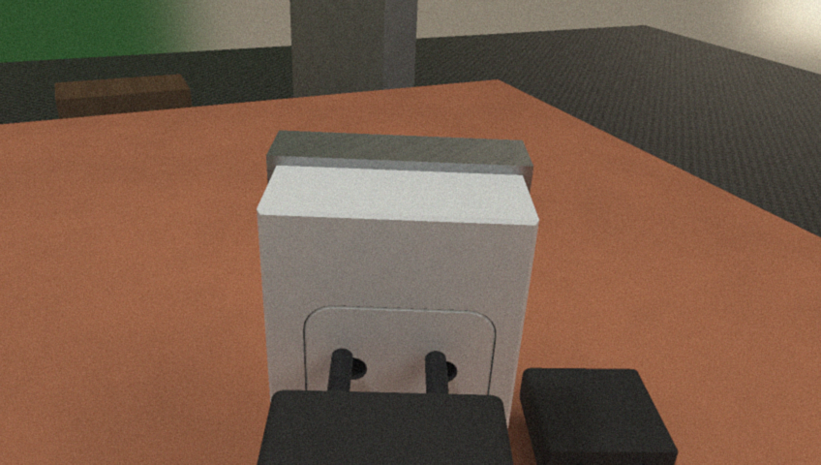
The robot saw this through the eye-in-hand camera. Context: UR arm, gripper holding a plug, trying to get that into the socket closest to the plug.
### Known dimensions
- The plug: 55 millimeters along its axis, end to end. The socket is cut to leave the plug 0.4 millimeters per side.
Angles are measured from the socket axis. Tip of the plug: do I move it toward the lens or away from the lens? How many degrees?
Away from the lens, 4°
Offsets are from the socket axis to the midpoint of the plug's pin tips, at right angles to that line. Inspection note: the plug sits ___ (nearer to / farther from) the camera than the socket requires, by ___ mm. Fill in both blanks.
Nearer to, 4.9 mm
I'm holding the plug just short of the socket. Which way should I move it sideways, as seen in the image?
Right.
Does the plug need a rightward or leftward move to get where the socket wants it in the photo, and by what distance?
Rightward, 2.0 mm
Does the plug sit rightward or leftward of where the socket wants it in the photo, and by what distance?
Leftward, 2.0 mm
